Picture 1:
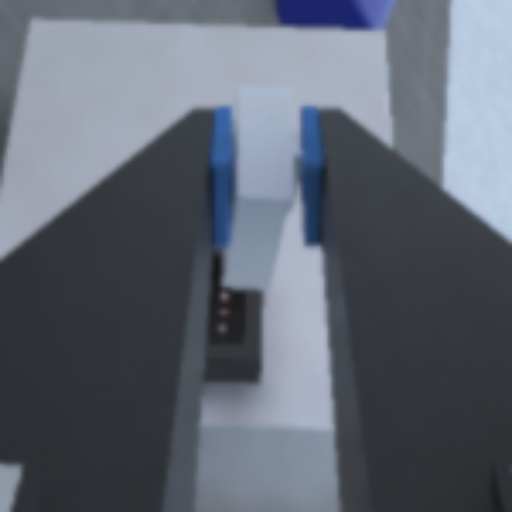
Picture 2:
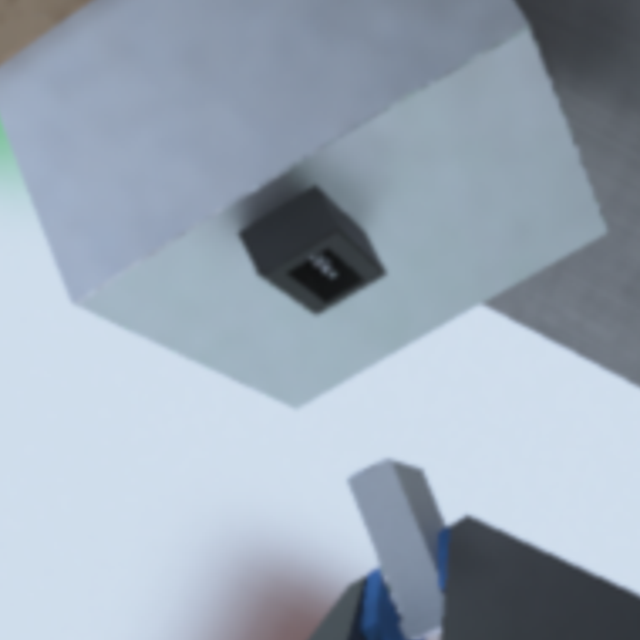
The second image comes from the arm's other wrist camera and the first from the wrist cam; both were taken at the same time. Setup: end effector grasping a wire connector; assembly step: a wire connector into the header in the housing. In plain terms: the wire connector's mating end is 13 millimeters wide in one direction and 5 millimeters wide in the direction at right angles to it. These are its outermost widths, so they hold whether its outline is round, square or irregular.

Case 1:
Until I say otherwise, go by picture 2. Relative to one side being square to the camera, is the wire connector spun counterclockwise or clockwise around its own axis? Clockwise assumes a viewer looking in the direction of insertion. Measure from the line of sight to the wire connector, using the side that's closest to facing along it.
counterclockwise

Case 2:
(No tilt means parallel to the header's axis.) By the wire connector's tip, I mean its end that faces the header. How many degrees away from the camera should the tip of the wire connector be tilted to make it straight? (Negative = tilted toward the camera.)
4°

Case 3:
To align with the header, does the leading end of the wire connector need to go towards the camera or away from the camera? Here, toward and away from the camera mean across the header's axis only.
away

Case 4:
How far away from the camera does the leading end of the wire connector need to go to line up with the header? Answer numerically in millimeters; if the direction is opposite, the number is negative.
6
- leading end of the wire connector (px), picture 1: (246, 241)
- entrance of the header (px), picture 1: (224, 298)
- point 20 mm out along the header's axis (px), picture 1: (225, 215)
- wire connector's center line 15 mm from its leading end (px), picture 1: (262, 157)
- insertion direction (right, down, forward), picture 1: [-0.04, 0.66, 0.75]
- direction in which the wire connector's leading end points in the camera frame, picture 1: [-0.12, 0.69, 0.71]
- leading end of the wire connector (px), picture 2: (385, 471)
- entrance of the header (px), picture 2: (327, 276)
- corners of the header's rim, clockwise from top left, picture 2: (284, 273), (328, 246), (366, 280), (326, 303)
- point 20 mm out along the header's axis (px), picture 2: (401, 424)
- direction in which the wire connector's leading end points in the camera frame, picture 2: [-0.38, -0.91, 0.16]
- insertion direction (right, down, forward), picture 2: [-0.44, -0.87, 0.22]
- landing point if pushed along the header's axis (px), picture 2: (286, 271)
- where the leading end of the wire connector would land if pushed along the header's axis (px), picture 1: (242, 346)

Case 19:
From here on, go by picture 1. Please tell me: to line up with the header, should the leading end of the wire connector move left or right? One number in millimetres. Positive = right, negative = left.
-3
